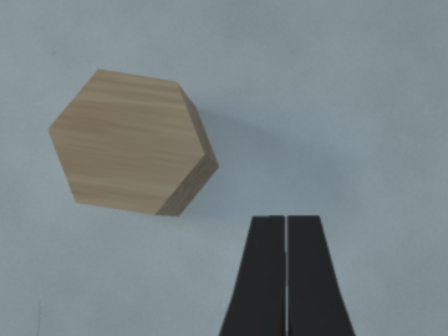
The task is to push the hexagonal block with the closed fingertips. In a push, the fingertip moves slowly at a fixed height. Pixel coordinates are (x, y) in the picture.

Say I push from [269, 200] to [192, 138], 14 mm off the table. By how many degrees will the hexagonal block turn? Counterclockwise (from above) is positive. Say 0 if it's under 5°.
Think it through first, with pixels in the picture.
In the picture, it goes mostly left.
The center of mass is at [142, 150].
The push's line passes above the center of mass.
Pushing left, above the center of mass, turns it counterclockwise.
Answer: 26
